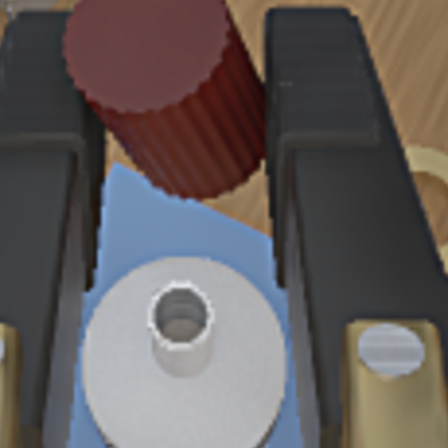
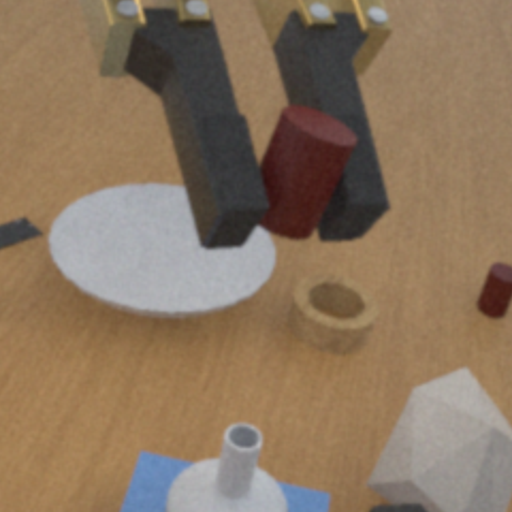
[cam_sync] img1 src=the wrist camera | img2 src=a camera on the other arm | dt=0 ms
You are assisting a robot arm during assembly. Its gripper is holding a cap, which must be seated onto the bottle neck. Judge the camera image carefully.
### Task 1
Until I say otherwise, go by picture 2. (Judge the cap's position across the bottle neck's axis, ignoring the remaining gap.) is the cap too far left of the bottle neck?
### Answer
yes
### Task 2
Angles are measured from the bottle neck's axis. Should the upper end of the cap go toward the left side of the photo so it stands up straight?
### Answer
Yes
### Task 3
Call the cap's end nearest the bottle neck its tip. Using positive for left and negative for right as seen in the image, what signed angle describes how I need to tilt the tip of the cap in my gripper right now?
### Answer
-12°
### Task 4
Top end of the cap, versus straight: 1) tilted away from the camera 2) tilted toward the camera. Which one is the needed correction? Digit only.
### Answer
2
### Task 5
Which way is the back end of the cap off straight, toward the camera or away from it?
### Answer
Away from the camera, by 5°.
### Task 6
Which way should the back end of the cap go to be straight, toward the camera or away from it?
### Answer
Toward the camera, by 5°.
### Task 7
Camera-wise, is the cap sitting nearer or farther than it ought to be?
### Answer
nearer
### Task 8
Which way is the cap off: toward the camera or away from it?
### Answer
Toward the camera, 3.1 mm.
